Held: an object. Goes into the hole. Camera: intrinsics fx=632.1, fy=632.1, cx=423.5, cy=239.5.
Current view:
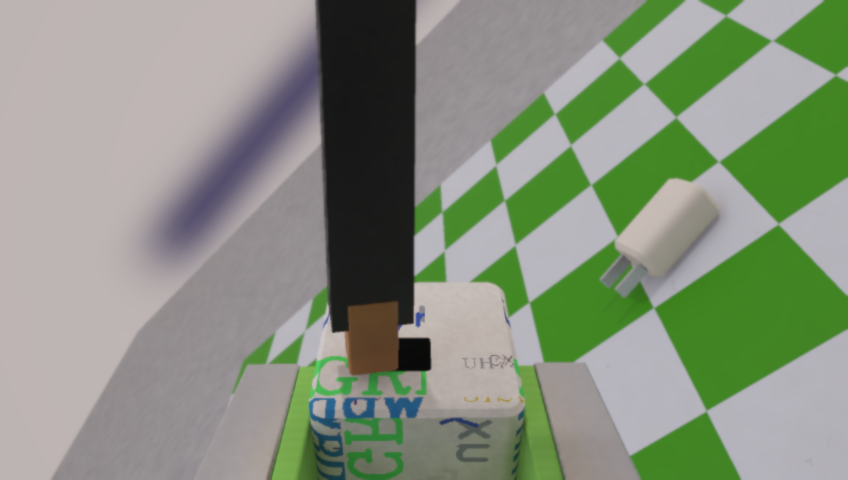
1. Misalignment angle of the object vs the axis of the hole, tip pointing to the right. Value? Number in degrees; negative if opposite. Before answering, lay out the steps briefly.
Tip at (371, 357)
30 mm back along its center line: (365, 75)
If it were straight, that would be at (355, 75)
The difference has a component of 10.3 px to the right
At about 12.59 px/mm, that's 10.3 / 12.59 = 0.8 mm
Its tail end leans asin(0.8 / 30) = 2° that way, so its tip points to the left
So: -2
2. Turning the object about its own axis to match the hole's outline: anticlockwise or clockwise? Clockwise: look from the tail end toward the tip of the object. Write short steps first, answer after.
Across its tip, its midline runs from (347, 360) to (394, 354)
Matched to the hole, that would run from (347, 356) to (394, 357)
So it's rolled about 11° anticlockwise
So: clockwise
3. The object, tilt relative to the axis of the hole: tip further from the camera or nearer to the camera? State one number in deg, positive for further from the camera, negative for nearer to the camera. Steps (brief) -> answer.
Tip at (371, 357)
30 mm back along its center line: (365, 75)
If it were straight, that would be at (355, 75)
The difference has a component of 0.5 px nearer to the camera
At about 3.87 px/mm, that's 0.5 / 3.87 = 0.1 mm
Its tail end leans asin(0.1 / 30) = 0° that way
So: 0
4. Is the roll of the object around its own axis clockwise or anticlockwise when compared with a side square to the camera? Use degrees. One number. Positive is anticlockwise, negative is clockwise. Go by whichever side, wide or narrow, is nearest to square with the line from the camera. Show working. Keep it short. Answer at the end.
Across its tip, its midline runs from (347, 360) to (394, 354)
Square to the camera, that would run from (347, 358) to (394, 356)
So it's rolled about 7° anticlockwise
So: 7
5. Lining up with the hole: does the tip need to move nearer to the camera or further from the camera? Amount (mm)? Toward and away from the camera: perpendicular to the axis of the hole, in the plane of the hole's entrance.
further, 0.5 mm
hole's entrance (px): (406, 353)
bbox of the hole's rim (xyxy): [380, 337, 431, 371]
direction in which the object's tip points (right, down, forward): [-0.03, 0.85, 0.53]
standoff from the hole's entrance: 0.2 mm
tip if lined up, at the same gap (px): (406, 352)
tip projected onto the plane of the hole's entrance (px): (371, 358)
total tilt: 2°
